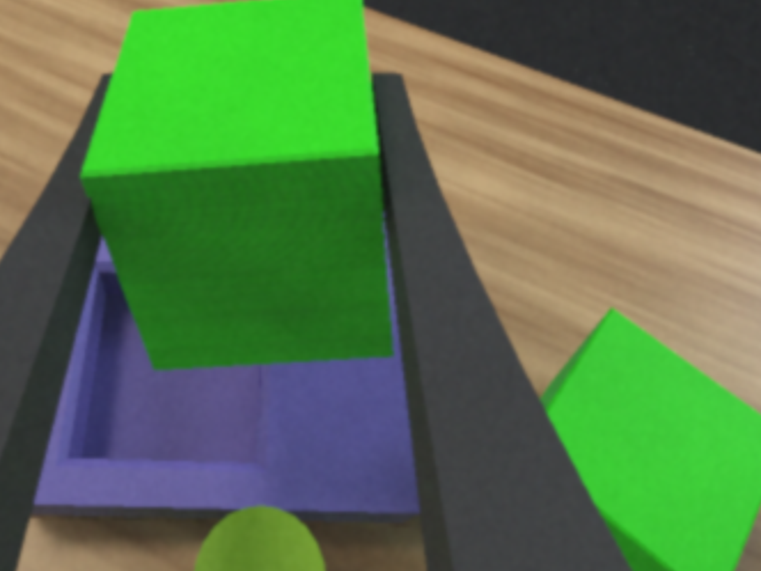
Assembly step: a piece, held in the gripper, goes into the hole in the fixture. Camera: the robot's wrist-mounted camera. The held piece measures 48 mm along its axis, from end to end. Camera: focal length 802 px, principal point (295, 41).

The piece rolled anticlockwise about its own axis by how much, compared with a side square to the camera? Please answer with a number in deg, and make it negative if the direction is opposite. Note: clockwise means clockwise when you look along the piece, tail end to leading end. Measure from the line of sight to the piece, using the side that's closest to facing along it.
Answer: -11
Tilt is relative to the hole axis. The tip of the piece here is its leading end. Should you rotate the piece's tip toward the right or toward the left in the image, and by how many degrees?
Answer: Toward the left, 11°
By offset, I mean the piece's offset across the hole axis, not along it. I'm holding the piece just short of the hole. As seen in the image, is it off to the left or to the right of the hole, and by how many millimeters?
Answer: To the right, 22.2 mm
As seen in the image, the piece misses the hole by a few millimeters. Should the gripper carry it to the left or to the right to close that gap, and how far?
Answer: To the left, 22.2 mm
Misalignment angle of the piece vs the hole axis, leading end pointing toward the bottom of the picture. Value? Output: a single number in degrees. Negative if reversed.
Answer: +19
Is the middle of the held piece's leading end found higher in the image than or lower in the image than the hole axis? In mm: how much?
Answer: 4.3 mm higher
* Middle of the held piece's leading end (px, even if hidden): (276, 267)
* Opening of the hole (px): (172, 359)
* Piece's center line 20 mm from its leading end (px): (262, 195)
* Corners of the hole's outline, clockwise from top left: (96, 269), (265, 275), (258, 461), (66, 456)
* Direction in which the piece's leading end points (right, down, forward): [0.12, 0.81, 0.58]
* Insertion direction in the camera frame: [-0.07, 0.58, 0.81]
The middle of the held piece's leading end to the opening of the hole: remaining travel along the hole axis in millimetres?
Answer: Unclear from nearly end-on: roughly 45 to 67 mm. A look from the side would settle it.
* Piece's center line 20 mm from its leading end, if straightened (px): (282, 226)
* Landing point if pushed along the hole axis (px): (265, 342)
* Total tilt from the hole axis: 22°
